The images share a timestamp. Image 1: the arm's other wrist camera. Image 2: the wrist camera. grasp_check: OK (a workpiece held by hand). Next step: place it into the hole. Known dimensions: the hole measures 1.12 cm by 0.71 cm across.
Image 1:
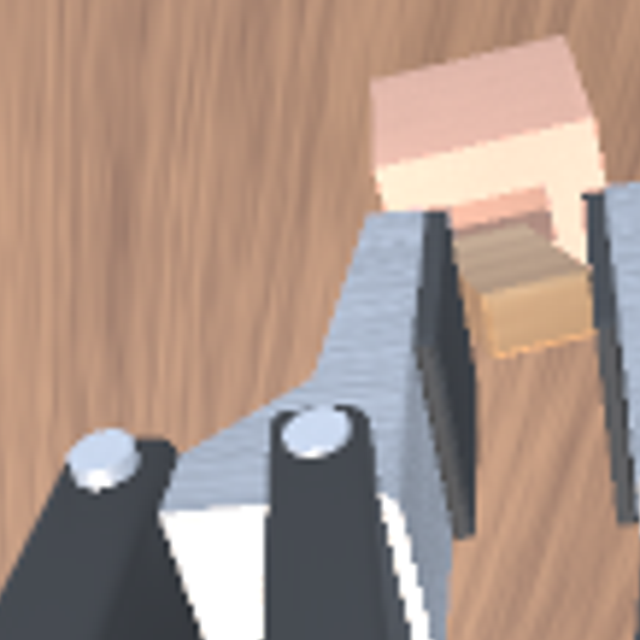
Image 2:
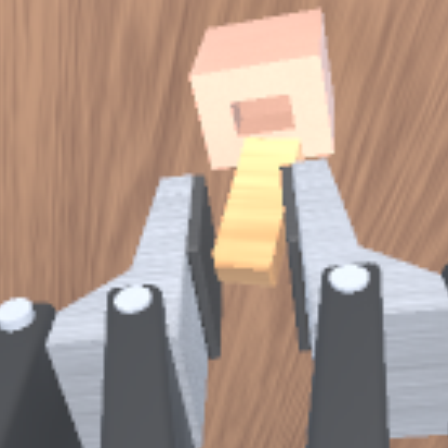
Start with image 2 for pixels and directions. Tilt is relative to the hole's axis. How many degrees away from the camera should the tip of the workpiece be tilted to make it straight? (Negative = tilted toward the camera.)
20°
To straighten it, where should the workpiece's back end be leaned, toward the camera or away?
It should be leaned toward the camera.
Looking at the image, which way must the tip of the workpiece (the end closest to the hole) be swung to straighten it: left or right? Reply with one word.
left
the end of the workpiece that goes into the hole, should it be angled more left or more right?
left
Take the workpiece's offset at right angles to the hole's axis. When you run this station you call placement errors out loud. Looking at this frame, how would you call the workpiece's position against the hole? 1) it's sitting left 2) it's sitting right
2
